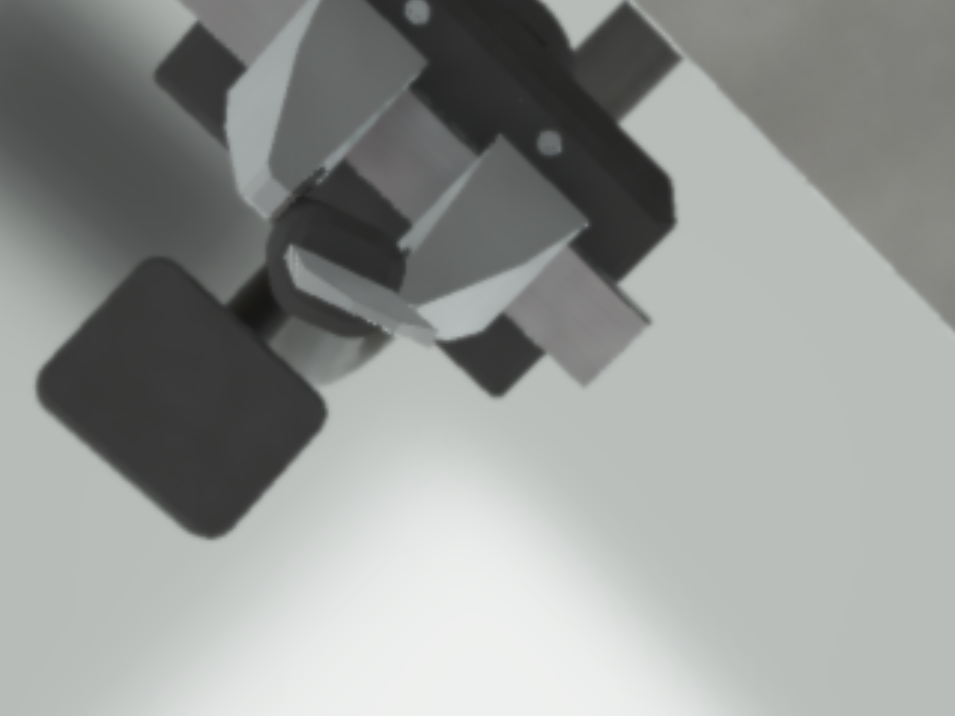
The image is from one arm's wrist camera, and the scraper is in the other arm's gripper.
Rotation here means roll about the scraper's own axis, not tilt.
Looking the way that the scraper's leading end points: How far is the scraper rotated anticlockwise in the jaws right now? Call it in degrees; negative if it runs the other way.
-18

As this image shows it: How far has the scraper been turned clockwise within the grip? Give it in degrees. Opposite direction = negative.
-18

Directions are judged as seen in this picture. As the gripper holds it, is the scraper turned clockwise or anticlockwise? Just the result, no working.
Anticlockwise
